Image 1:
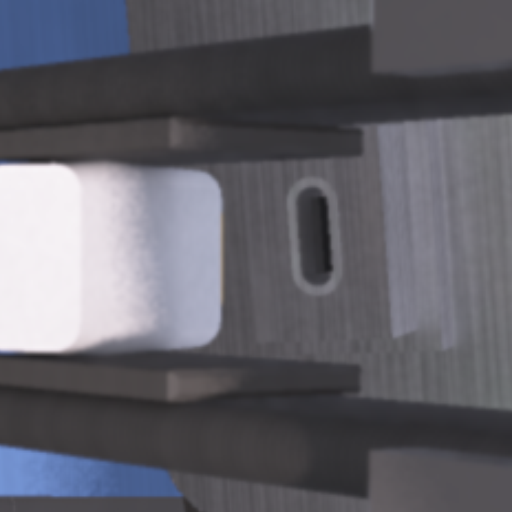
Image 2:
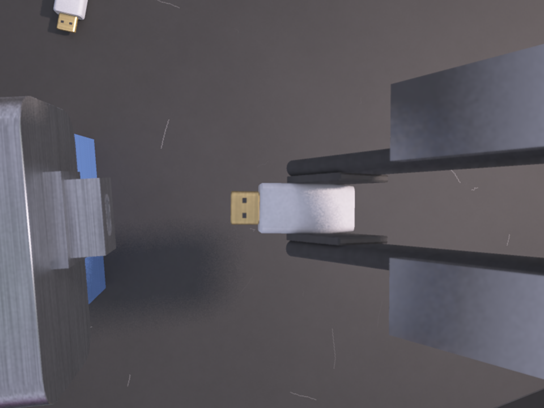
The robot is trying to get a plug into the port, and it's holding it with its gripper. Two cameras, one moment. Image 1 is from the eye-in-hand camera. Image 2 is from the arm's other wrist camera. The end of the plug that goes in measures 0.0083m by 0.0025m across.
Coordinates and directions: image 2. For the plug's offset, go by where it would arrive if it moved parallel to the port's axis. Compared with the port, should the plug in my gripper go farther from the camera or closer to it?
It should go farther from the camera.

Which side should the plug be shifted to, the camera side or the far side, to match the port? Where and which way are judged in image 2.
The far side, 2 mm.

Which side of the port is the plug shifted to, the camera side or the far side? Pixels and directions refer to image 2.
The camera side, 2 mm.

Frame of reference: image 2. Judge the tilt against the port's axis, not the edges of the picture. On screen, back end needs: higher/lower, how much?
Higher, 4.2°
